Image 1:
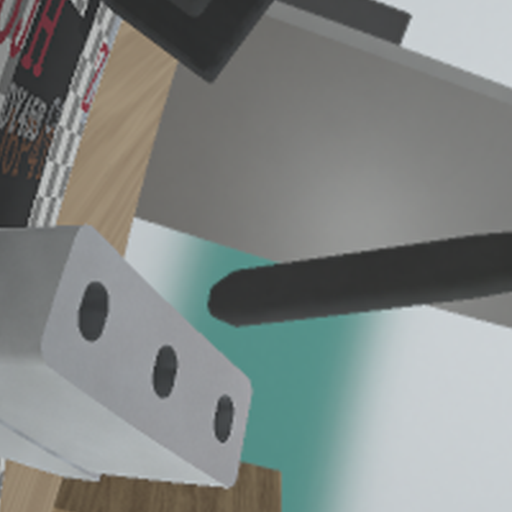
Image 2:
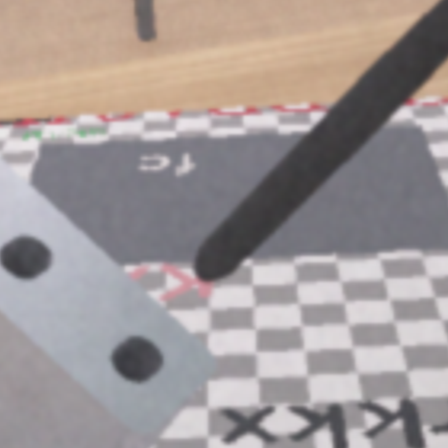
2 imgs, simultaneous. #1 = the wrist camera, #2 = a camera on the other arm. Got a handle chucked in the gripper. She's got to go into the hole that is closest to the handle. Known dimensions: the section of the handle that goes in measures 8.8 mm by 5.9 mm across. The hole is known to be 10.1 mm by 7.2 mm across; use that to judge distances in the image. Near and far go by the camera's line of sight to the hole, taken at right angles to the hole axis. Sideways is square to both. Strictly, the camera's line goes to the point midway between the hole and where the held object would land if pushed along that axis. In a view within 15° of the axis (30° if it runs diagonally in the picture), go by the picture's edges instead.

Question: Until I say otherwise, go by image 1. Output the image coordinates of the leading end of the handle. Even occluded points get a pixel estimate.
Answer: (215, 301)
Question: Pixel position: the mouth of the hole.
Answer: (93, 311)
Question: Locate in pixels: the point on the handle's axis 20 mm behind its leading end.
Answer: (328, 286)
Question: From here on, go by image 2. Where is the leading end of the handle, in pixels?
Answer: (206, 269)
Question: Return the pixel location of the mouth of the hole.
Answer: (137, 359)
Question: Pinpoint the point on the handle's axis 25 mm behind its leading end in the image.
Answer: (308, 166)
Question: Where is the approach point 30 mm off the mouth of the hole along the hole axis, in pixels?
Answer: (228, 235)
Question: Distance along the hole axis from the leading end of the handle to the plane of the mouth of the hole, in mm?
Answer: 24 mm
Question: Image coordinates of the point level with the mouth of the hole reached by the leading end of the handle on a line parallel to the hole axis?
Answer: (134, 366)
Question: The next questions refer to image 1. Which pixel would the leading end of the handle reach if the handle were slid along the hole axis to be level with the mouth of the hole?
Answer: (94, 300)
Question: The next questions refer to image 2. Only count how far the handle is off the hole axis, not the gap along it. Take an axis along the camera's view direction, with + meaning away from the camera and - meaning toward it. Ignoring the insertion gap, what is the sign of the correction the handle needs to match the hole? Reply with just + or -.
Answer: +
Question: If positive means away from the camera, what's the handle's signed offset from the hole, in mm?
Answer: -2 mm
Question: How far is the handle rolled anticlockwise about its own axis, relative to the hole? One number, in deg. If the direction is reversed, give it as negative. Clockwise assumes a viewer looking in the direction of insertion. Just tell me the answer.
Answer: 0
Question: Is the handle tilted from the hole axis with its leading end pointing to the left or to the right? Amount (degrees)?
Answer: Left, 6 deg
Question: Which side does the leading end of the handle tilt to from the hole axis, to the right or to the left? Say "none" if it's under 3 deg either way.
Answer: Left
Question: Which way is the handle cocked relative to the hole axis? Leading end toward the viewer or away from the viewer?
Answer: Away
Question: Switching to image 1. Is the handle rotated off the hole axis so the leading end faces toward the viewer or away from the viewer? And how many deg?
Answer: Away, 4 deg
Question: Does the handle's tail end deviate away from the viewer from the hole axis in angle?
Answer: No
